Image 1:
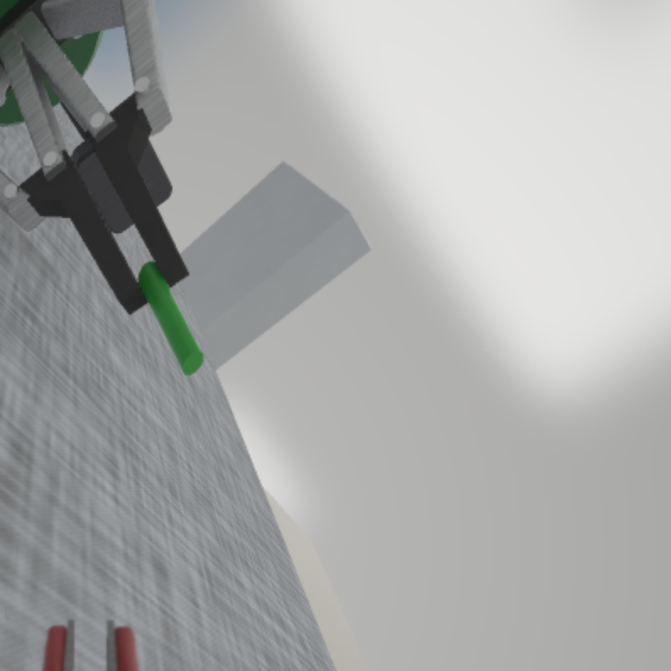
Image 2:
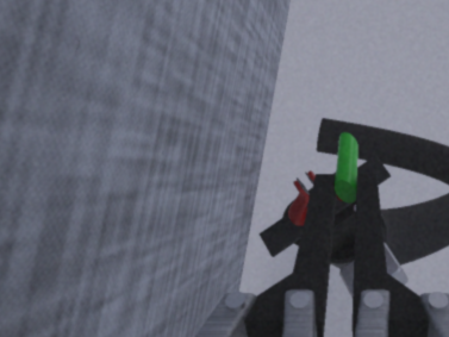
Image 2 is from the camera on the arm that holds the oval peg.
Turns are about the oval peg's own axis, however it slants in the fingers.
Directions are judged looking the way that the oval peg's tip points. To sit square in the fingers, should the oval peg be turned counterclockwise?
No

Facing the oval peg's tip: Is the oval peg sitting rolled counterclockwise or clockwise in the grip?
Clockwise
